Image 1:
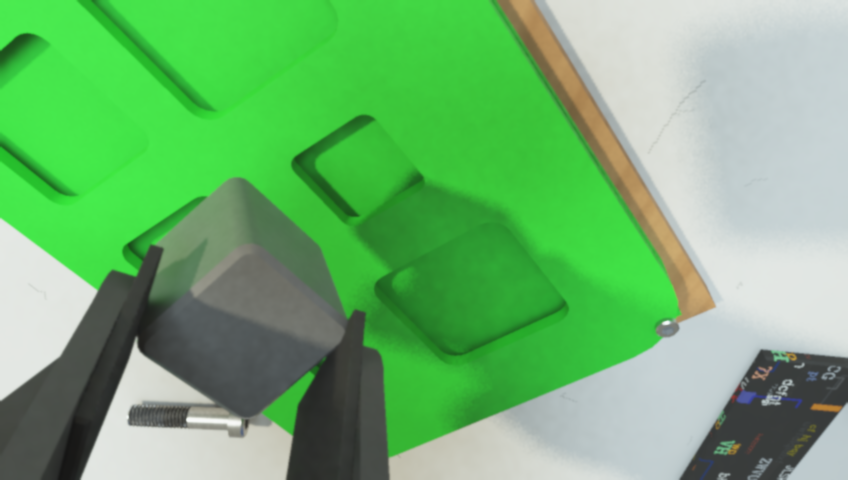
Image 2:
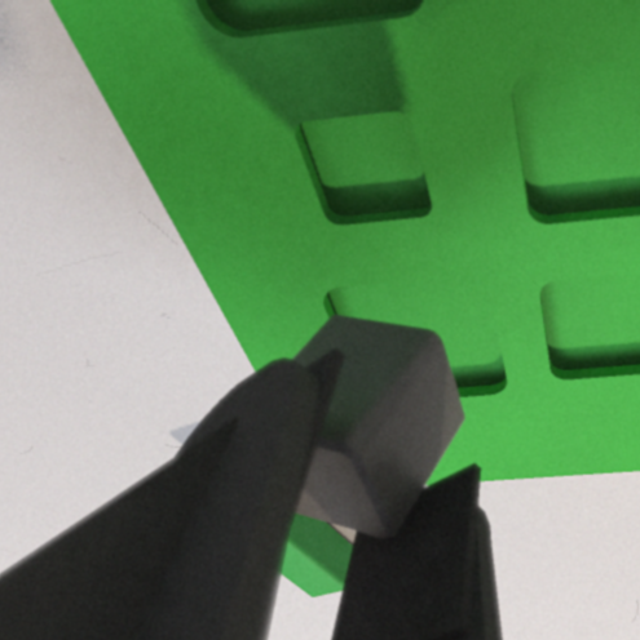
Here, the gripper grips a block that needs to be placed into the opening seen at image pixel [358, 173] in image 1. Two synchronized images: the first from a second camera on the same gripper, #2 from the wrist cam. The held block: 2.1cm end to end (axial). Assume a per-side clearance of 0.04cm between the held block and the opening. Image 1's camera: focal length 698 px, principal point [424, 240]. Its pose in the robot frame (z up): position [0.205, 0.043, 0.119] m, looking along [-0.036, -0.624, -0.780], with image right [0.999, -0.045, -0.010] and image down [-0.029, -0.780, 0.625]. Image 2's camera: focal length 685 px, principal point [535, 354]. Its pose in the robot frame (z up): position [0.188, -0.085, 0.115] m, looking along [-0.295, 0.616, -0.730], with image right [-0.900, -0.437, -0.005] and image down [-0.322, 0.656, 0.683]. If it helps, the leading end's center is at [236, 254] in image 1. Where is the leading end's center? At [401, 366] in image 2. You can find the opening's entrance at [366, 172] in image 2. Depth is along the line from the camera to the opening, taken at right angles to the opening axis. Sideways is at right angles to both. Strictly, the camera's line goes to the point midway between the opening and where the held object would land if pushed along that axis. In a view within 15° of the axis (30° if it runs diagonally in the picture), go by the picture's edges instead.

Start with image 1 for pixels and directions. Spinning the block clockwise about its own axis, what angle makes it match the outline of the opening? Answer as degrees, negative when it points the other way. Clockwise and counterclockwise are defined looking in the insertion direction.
1
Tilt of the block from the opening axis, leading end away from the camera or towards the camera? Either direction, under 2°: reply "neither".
Away
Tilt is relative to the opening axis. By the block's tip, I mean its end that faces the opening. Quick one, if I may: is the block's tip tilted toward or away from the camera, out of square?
Away
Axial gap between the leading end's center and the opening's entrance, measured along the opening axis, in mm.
31.3 mm
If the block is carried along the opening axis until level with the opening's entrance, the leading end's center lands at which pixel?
[276, 137]
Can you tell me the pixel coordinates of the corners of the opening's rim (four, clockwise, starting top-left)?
[284, 162], [367, 109], [430, 184], [350, 230]
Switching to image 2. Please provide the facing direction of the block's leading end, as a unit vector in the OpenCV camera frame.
[0.36, -0.65, 0.66]
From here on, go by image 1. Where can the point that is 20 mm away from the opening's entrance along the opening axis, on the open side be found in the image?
[347, 244]
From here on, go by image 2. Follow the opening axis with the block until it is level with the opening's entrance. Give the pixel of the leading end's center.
[428, 240]
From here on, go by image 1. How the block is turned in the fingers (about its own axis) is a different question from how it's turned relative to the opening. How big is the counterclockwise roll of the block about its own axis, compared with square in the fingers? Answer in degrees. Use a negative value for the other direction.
-27
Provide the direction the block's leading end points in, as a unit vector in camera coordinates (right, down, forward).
[-0.29, -0.44, 0.85]
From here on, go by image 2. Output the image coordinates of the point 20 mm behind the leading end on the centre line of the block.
[318, 478]
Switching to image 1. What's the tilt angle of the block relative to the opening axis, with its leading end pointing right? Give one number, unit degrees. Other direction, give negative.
-14
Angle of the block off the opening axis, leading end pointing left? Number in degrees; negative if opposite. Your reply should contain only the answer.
14
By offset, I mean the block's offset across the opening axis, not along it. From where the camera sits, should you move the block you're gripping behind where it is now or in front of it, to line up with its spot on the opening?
Behind
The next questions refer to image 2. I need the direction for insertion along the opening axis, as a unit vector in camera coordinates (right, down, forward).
[0.01, -0.68, 0.73]
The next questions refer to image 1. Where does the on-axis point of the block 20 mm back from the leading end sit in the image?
[248, 335]
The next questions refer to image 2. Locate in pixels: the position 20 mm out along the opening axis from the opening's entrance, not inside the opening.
[339, 242]
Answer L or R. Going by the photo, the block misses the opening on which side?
R
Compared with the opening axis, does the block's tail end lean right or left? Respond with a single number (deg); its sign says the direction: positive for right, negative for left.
-19
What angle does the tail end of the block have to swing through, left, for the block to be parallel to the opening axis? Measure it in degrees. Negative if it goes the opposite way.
-19
